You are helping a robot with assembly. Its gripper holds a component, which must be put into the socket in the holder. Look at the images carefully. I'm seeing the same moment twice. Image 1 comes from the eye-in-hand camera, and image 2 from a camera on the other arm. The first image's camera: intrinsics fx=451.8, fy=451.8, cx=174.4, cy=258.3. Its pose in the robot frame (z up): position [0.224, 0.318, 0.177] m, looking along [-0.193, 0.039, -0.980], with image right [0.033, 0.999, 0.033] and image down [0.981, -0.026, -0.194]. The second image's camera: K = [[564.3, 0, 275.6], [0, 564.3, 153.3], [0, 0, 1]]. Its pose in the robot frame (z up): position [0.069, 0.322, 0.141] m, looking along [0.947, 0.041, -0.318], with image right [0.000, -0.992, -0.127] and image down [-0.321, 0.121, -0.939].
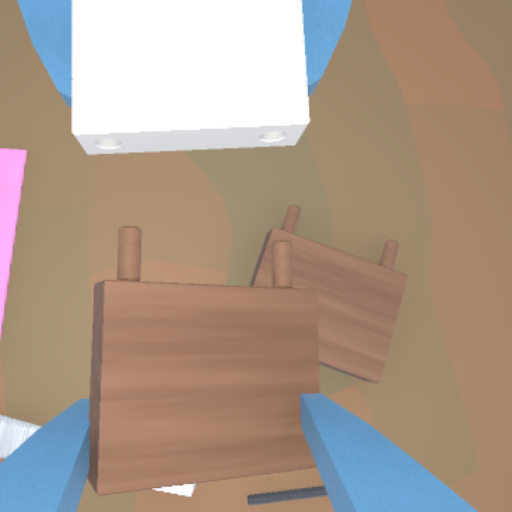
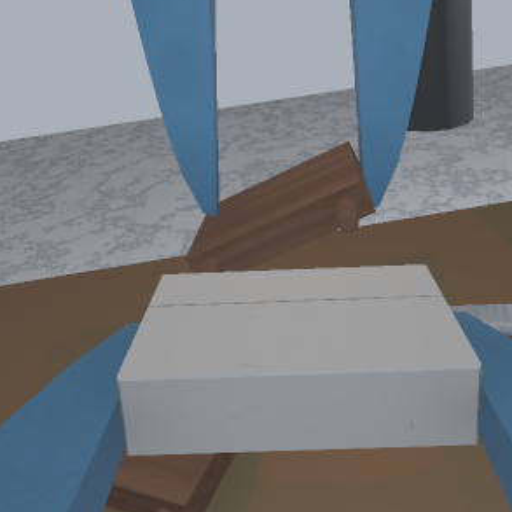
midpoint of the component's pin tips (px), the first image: x=211, y=234
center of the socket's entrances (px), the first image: x=190, y=140
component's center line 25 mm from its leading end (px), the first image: x=210, y=338
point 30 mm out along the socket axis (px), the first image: x=194, y=260
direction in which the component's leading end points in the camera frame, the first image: [0.02, -0.99, 0.13]
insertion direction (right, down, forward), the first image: [-0.03, -0.99, 0.12]
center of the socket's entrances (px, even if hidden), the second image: x=294, y=299
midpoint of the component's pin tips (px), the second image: x=275, y=256
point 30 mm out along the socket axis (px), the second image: x=292, y=243
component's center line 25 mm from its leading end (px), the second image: x=280, y=219
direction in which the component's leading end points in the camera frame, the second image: [-0.05, 0.27, -0.96]
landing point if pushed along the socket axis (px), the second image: x=274, y=302
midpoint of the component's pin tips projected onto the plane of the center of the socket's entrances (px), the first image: x=207, y=140

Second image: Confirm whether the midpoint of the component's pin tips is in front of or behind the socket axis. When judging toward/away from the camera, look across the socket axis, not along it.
behind

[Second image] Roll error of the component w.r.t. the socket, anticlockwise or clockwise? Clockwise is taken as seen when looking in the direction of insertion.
clockwise

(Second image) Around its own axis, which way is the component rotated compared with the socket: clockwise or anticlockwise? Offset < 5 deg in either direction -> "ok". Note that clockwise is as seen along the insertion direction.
clockwise

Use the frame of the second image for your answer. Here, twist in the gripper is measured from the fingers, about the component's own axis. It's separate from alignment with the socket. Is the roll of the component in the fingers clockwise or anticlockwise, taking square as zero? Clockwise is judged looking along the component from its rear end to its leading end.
clockwise

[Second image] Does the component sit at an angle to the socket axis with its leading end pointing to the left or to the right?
left

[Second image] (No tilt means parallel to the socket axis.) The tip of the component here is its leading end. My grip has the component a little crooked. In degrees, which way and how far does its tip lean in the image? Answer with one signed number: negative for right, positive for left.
2.5°

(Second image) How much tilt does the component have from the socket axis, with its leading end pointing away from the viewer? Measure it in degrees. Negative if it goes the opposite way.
+1.1

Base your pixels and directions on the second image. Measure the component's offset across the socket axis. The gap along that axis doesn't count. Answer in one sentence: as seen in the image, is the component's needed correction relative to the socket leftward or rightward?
Its needed correction is rightward.

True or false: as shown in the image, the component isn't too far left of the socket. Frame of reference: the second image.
False

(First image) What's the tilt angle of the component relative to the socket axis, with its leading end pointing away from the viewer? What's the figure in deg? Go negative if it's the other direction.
+1.1
